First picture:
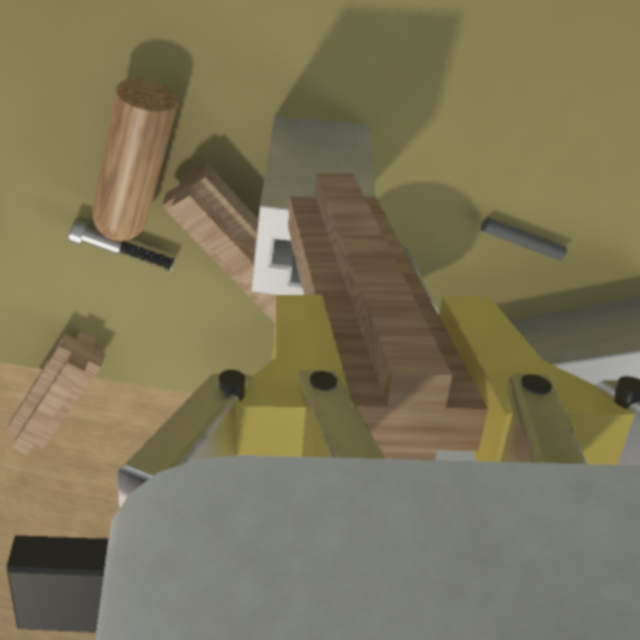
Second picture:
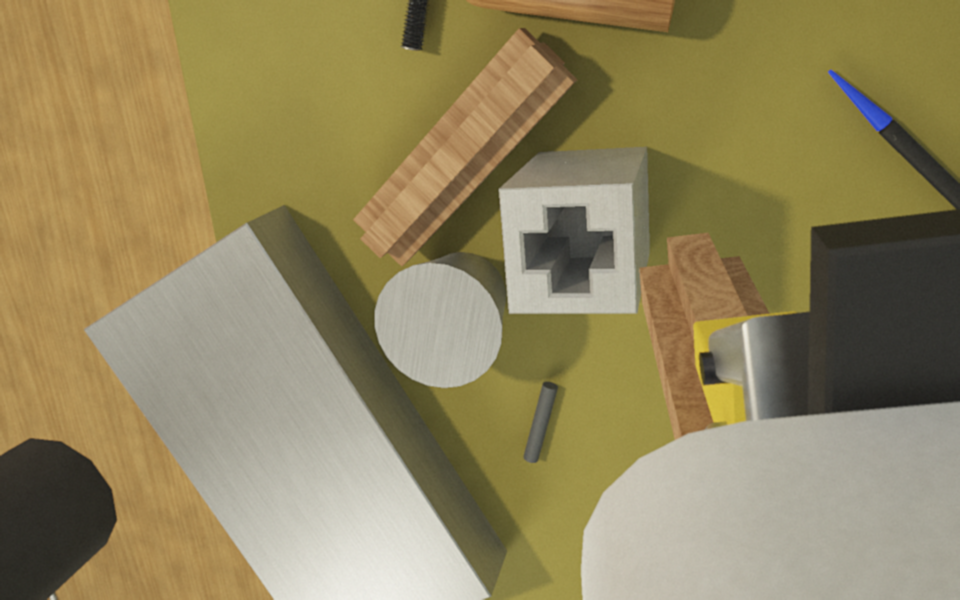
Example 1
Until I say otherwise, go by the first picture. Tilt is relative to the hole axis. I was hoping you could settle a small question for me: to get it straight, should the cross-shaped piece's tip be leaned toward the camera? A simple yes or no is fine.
Yes
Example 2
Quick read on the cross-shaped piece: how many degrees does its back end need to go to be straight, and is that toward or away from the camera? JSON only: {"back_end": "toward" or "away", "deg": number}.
{"back_end": "away", "deg": 9}
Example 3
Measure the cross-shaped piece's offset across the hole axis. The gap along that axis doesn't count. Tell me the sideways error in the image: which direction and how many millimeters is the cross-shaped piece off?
Right, 5.6 mm
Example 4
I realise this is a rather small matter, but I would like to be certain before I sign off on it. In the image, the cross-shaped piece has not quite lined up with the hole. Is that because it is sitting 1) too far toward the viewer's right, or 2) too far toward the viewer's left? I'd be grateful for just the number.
1
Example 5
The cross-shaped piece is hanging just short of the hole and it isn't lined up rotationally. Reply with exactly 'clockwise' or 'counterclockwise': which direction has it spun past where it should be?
counterclockwise
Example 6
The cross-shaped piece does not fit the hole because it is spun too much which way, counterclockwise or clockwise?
counterclockwise
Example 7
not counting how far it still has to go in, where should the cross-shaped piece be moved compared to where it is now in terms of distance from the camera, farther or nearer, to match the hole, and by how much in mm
farther, 32.5 mm
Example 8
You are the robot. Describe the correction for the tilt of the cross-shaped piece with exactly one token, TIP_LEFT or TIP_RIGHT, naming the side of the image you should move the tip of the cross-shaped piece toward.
TIP_RIGHT
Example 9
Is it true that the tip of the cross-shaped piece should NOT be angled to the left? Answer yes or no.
yes
